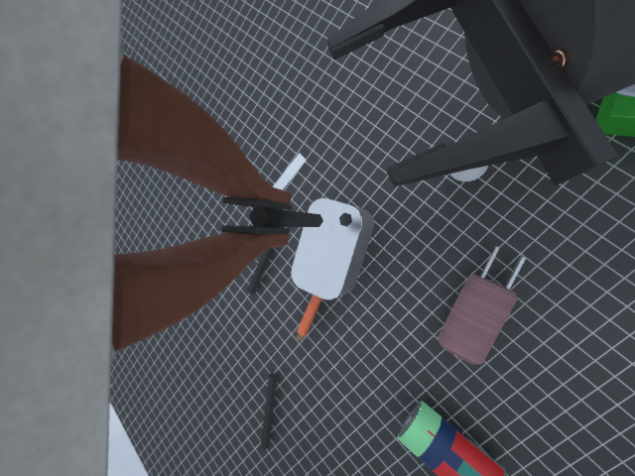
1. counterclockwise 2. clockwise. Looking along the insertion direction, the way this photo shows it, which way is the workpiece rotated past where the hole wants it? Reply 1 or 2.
1
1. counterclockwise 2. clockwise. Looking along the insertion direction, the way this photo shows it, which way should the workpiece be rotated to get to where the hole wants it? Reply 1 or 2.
2
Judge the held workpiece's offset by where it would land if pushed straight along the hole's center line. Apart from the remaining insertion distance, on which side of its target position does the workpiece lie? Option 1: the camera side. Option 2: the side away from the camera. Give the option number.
2
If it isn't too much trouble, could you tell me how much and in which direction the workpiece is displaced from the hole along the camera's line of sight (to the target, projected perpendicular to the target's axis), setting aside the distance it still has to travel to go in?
5 mm away from the camera
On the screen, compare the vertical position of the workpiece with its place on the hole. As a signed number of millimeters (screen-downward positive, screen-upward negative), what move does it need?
-3 mm
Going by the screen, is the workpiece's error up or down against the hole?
The error is down on the screen.
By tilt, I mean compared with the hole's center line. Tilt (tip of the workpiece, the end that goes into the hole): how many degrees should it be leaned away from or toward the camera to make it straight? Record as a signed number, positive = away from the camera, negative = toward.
-6°
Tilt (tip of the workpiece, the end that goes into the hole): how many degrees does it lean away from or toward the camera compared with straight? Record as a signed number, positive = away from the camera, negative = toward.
6°
